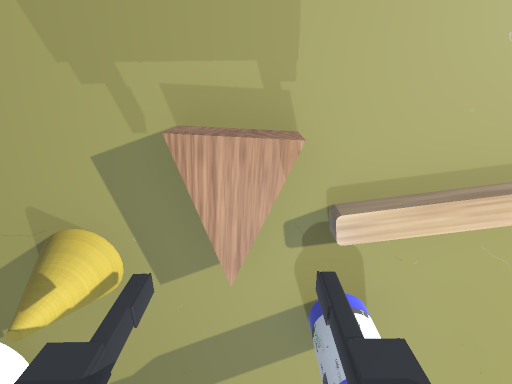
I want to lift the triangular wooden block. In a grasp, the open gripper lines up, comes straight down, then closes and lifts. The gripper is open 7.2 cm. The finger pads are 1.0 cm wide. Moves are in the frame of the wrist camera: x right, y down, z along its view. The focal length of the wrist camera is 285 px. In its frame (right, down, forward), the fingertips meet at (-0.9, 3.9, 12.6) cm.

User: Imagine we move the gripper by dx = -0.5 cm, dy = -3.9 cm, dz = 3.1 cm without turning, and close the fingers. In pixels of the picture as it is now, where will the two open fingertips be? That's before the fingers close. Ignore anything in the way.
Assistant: (163, 194) and (294, 192)

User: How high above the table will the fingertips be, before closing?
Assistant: 3.6 cm

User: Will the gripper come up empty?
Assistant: Yes

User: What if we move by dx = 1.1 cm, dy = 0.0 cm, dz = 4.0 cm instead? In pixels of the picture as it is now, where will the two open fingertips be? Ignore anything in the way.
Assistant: (196, 260) and (320, 258)

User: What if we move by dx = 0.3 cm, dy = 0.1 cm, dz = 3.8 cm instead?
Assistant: (182, 263) and (307, 261)

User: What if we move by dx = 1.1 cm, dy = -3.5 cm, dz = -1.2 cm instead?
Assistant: (169, 203) and (349, 201)

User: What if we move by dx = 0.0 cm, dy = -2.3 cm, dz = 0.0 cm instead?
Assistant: (153, 230) and (316, 228)

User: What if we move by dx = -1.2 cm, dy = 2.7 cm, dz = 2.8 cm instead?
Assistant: (149, 315) and (283, 313)

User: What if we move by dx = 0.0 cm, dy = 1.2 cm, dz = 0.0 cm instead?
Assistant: (153, 309) and (316, 307)

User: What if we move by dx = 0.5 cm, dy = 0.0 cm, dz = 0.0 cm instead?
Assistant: (163, 282) and (327, 280)
